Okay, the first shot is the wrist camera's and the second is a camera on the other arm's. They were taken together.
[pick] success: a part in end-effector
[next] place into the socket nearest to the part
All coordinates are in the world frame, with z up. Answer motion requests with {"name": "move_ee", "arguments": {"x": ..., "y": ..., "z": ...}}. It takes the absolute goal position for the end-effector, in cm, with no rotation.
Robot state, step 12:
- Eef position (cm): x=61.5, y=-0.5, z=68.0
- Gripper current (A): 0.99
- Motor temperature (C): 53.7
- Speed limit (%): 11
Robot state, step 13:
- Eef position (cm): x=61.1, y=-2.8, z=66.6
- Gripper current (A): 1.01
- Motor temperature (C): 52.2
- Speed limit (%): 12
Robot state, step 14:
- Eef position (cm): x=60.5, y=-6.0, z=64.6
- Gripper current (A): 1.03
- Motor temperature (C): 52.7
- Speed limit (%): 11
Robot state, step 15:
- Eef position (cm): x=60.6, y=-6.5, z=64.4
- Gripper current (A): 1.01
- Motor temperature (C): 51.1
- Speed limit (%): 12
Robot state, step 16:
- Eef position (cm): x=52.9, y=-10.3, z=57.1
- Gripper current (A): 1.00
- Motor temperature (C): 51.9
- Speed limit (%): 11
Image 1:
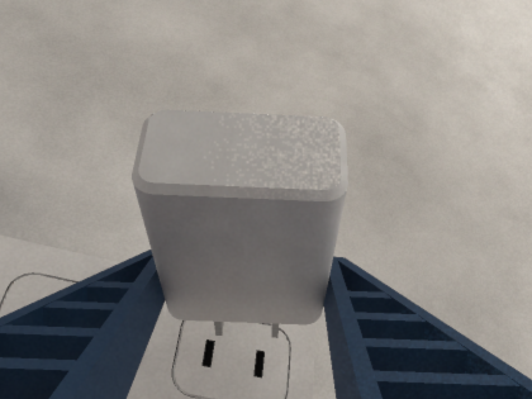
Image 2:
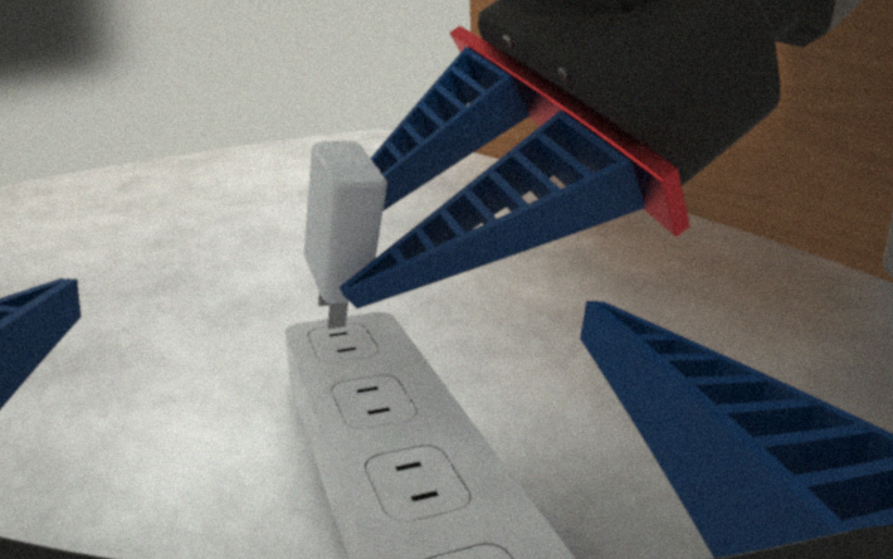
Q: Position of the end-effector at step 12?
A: x=61.5, y=-0.5, z=68.0

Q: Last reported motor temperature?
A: 51.9 C

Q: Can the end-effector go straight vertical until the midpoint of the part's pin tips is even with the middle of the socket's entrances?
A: {"name": "move_ee", "arguments": {"x": 52.9, "y": -10.3, "z": 56.0}}
